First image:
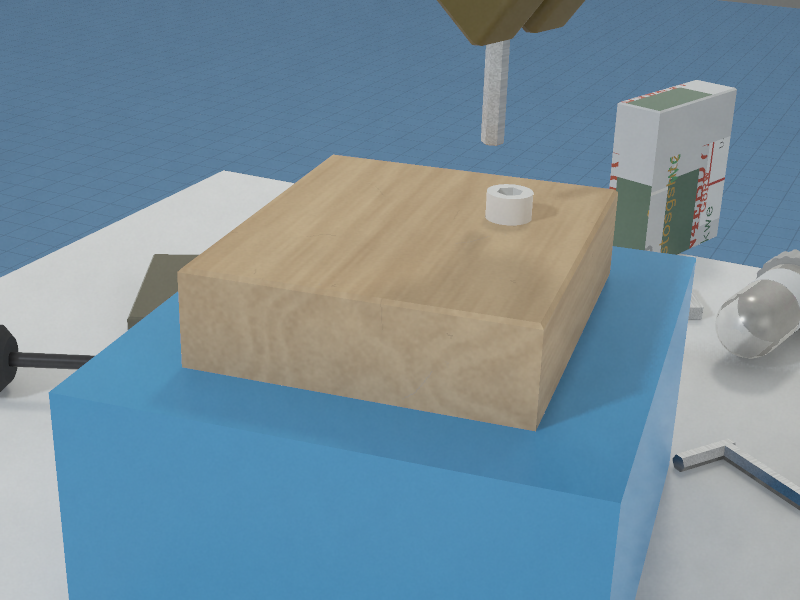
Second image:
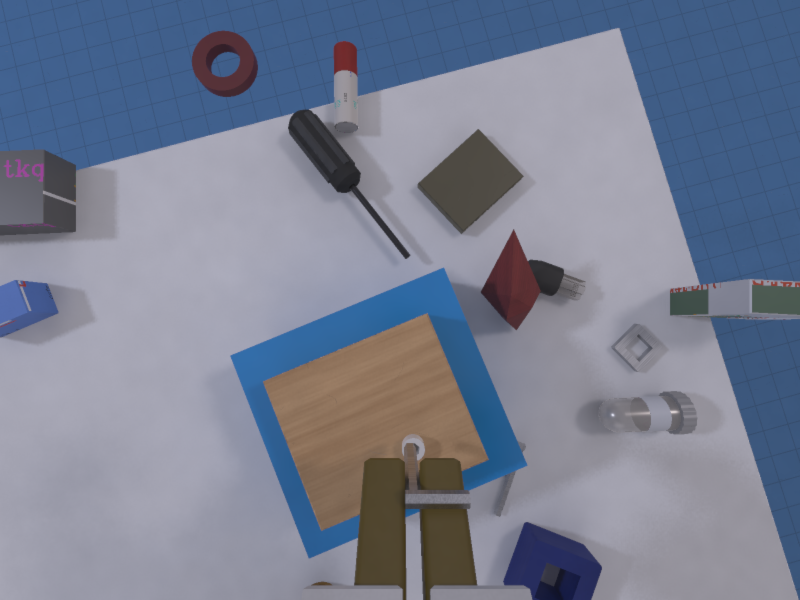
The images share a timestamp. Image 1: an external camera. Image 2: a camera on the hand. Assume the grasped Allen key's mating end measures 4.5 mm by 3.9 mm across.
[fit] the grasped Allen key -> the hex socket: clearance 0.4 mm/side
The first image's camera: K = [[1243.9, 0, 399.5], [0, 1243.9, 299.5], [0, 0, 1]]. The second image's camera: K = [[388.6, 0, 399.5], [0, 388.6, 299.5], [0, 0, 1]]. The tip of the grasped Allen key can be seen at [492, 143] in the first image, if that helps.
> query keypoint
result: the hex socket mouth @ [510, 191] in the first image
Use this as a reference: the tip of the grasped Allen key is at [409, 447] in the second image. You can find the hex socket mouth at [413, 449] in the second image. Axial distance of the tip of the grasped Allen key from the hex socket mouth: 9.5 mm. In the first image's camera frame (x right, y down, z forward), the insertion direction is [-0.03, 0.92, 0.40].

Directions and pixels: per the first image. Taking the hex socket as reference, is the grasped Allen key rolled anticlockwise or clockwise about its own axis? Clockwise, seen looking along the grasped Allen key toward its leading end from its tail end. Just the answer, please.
Clockwise
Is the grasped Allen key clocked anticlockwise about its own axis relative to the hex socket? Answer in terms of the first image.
No
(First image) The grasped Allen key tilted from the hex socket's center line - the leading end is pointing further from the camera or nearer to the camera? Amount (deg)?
0.0 degrees
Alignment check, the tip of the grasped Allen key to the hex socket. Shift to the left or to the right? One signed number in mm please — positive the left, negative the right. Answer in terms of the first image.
-4.1
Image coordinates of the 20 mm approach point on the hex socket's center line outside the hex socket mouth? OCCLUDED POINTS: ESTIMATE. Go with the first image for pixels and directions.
[516, 92]
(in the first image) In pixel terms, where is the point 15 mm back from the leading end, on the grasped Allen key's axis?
[496, 66]
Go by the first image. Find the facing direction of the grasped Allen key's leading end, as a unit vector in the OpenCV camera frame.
[-0.03, 0.92, 0.40]
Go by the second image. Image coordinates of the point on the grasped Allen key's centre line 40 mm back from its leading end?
[413, 495]
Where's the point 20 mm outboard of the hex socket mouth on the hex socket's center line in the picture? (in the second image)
[415, 468]
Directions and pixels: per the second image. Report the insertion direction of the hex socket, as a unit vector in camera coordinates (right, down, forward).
[0.00, 0.05, 1.00]
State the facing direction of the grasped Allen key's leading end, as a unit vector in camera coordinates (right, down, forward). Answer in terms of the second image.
[0.00, 0.05, 1.00]
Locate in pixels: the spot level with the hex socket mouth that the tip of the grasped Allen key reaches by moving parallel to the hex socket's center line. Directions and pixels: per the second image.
[409, 440]
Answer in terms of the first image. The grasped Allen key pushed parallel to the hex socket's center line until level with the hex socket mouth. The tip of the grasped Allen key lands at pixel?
[489, 189]
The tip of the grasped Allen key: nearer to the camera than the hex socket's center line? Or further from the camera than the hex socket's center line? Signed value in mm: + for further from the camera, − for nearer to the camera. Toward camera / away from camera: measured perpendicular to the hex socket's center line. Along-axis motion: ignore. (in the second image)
-3.9
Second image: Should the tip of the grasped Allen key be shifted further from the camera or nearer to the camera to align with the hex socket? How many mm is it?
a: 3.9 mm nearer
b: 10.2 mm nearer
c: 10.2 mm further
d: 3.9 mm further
d
